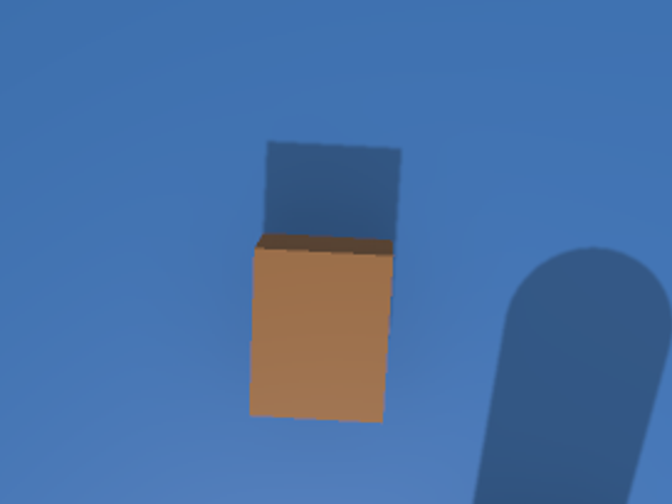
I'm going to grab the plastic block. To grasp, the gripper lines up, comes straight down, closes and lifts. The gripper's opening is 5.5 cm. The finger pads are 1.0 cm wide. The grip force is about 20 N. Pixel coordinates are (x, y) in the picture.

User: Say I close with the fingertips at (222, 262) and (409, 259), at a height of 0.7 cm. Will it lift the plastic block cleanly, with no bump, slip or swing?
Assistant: Yes
